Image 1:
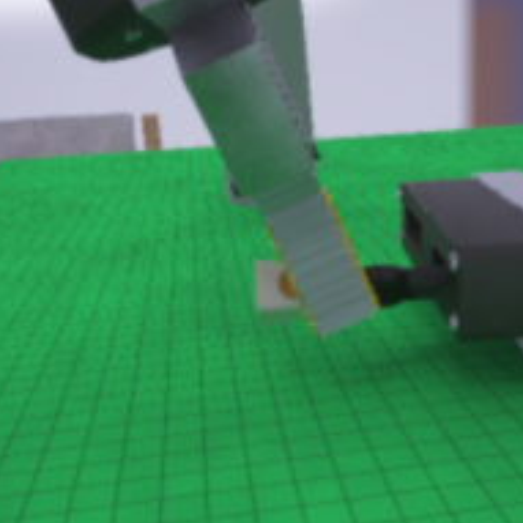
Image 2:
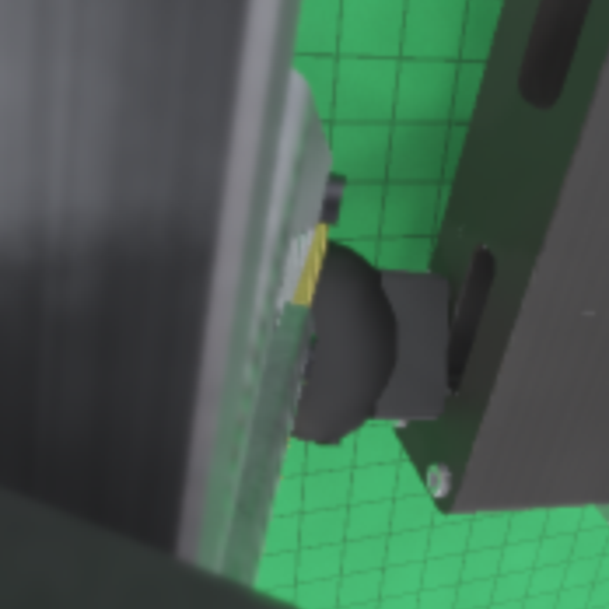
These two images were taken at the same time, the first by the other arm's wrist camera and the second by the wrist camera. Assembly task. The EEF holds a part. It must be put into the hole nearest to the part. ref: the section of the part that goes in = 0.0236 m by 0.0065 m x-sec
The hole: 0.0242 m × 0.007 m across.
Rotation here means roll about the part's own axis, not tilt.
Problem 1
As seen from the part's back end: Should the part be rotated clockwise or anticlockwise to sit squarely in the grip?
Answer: Clockwise
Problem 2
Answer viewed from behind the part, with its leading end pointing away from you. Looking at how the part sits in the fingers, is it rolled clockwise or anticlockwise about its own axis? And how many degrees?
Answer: Anticlockwise, 25°
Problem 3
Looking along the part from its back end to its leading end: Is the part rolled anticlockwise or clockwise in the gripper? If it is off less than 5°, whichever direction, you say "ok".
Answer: Anticlockwise
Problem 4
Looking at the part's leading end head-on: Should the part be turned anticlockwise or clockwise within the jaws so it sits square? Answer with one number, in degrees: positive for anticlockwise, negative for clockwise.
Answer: +25
